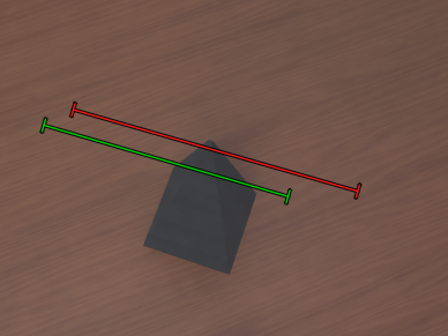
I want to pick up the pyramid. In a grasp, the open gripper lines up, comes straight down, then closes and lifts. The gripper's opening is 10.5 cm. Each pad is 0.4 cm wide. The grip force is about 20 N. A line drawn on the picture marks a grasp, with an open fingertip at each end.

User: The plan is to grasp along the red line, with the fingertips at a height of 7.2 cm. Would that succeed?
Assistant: Yes.
